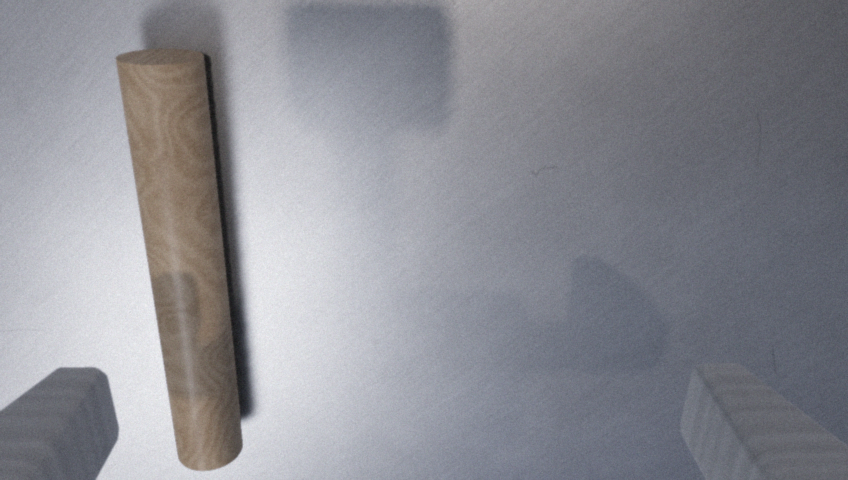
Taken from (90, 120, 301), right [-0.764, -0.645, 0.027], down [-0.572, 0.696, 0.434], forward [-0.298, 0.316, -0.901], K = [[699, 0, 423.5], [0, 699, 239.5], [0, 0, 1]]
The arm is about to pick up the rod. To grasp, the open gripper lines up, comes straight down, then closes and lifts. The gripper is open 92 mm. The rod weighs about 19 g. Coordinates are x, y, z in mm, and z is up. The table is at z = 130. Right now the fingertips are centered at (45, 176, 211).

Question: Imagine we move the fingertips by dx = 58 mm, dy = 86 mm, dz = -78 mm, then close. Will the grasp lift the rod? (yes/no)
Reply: no
